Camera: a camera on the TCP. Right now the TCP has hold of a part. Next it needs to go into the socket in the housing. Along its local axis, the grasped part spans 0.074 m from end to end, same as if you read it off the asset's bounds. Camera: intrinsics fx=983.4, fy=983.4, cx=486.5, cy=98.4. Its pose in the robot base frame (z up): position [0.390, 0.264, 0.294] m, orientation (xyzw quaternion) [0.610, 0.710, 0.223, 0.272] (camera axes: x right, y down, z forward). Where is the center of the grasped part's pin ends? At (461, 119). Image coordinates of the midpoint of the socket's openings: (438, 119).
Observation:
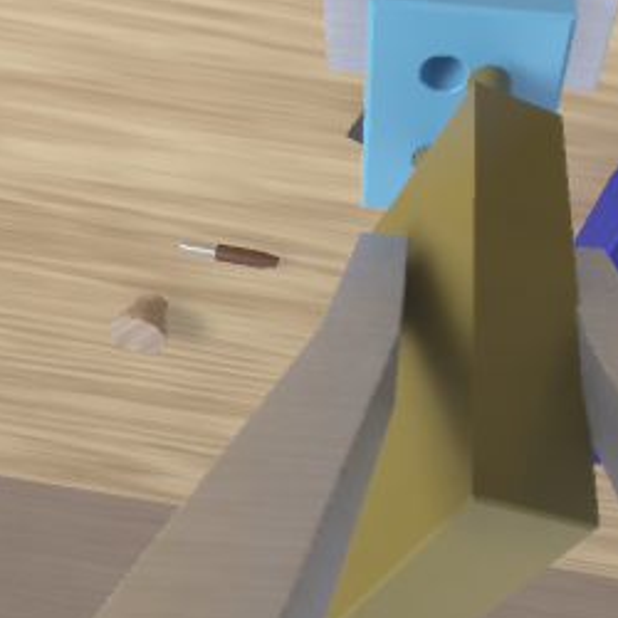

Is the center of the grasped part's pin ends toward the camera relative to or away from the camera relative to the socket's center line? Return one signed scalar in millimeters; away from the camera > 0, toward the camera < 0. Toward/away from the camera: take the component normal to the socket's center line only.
-1.2

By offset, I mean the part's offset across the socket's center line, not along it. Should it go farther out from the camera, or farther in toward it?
Farther out from the camera, 1.2 mm.

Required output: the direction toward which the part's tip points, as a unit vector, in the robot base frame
[0.00, -0.12, -0.99]

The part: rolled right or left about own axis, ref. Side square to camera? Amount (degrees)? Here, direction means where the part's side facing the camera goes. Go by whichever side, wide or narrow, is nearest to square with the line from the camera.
right, 26 degrees

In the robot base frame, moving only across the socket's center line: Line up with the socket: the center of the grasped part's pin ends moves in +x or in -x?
+x

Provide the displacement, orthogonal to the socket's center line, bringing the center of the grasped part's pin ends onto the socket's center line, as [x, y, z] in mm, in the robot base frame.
[1.4, -3.6, 0.4]

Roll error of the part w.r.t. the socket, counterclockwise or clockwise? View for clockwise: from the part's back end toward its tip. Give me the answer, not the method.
clockwise

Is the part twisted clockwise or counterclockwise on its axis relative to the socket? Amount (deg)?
clockwise, 22 degrees

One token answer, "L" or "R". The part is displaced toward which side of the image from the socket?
R

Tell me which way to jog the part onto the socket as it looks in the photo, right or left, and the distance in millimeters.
Left, 3.7 millimeters

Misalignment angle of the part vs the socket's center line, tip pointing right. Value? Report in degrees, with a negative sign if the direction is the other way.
0

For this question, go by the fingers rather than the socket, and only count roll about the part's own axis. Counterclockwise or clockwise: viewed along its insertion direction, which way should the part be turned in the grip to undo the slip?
It should be turned counterclockwise in the grip.

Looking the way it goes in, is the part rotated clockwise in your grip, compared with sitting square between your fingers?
Yes

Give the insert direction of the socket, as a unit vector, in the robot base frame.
[0.00, -0.12, -0.99]
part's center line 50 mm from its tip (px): (455, 391)
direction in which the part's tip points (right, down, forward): [0.00, -0.66, 0.75]
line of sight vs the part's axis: 43 degrees
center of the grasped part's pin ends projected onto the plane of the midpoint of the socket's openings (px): (461, 114)
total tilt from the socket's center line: 0 degrees
